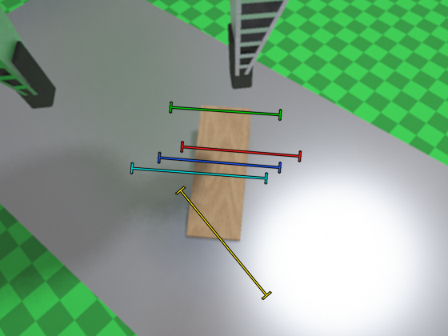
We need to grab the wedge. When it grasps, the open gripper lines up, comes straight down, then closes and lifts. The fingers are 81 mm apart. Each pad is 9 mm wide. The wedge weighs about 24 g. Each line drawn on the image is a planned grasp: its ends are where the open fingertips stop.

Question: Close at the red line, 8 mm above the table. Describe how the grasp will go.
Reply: It's held firmly, and lifts cleanly.
